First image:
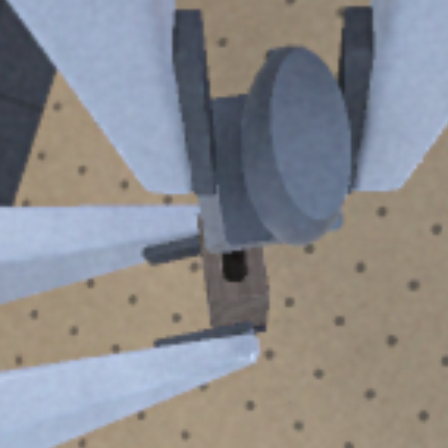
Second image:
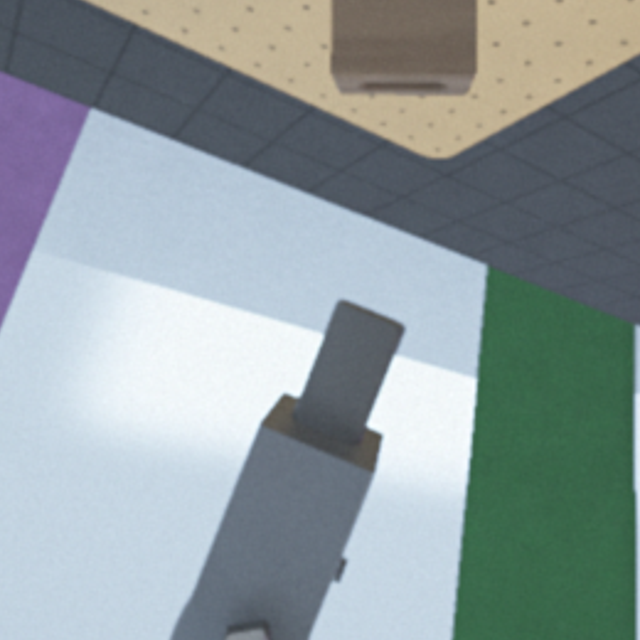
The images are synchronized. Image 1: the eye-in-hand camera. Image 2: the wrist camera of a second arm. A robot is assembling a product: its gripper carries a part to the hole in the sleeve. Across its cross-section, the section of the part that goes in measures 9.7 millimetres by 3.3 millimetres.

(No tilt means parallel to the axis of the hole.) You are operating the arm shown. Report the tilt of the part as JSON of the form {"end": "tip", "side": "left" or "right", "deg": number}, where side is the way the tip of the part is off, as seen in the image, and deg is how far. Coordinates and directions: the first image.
{"end": "tip", "side": "left", "deg": 7}
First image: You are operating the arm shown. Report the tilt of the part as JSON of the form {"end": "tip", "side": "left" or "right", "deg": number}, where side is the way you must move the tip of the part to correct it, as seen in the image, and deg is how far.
{"end": "tip", "side": "right", "deg": 7}
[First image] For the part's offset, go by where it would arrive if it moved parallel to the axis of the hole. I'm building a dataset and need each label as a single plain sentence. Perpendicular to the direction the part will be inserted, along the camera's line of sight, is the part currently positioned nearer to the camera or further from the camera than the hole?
It is positioned nearer to the camera.
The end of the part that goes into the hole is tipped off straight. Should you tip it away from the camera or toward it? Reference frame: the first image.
toward
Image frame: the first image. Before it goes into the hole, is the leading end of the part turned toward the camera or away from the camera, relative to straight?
away
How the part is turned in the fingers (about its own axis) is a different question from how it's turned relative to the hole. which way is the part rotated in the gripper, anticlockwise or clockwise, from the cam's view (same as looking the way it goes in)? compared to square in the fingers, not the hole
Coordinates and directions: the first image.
anticlockwise
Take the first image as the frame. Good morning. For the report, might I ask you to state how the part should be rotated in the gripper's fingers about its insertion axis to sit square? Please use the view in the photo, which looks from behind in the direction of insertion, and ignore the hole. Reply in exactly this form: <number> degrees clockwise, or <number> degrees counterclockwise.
9 degrees clockwise
